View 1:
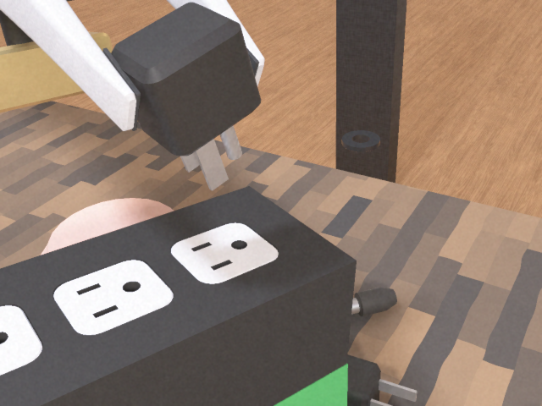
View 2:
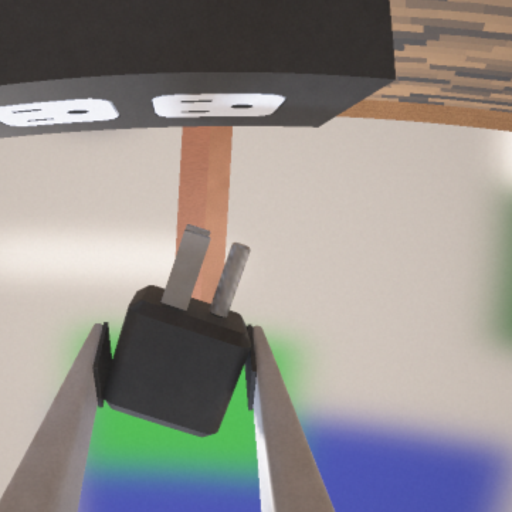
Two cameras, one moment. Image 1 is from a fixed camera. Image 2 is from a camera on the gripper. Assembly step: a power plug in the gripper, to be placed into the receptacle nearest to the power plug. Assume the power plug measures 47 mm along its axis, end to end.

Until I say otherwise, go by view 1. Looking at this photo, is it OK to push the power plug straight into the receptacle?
No. Tilt the power plug's tail end 14° to the right and 15° away from the viewer, pivoting on its tip. Twist it 2° clockwise, as seen from its tail end. Then slide it straight in.
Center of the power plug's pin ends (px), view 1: (220, 166)
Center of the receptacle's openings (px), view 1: (224, 250)
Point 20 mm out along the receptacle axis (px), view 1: (222, 198)
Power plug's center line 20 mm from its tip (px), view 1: (201, 115)
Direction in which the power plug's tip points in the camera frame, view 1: [0.20, 0.68, 0.71]
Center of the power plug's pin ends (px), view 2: (219, 236)
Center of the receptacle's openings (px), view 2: (217, 106)
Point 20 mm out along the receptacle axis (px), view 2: (219, 188)
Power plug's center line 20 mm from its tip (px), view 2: (192, 313)
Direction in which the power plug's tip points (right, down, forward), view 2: [0.31, -0.91, -0.27]
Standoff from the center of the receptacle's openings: 32 mm
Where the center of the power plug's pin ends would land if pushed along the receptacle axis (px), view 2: (215, 106)
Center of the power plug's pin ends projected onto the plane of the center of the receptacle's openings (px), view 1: (223, 250)
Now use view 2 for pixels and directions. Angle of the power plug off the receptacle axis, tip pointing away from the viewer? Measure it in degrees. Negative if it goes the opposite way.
-4
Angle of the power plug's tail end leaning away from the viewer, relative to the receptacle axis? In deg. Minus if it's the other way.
+4
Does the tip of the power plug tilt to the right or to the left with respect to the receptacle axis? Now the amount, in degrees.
20° right
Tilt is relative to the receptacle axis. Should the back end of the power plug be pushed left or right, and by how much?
Right, 20°
